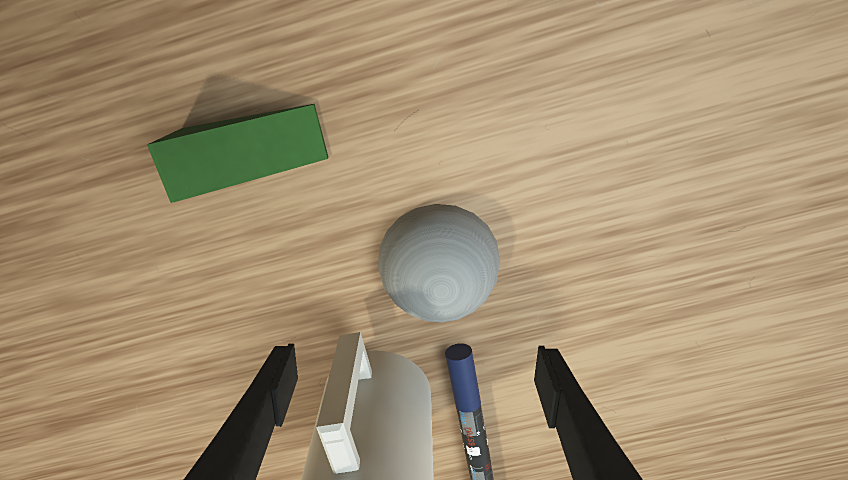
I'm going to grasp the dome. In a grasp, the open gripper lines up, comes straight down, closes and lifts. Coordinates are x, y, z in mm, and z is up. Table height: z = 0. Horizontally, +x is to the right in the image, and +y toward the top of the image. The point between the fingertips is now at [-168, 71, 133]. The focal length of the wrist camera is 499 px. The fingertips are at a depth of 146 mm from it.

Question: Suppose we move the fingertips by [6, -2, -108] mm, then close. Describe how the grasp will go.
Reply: The fingers miss it, and close on air.

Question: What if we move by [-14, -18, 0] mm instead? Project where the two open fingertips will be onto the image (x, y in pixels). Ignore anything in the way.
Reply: [255, 409] and [483, 411]

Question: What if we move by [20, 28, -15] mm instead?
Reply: [365, 251] and [600, 253]
